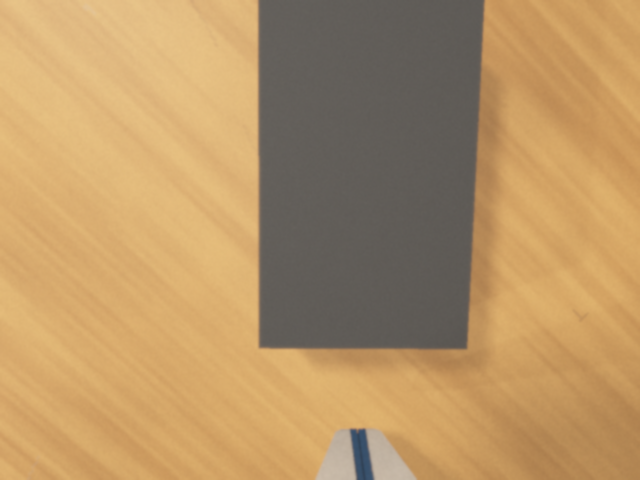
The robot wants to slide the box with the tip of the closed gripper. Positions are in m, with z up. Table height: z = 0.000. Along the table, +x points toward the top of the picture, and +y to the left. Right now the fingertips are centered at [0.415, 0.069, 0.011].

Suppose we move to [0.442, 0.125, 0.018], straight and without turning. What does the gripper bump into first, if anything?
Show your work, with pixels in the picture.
Path of the gripper's tip: [357, 435] to [73, 325]
Height above the table: 0.011 m to 0.018 m
Nothing is in the way.
Answer: Nothing
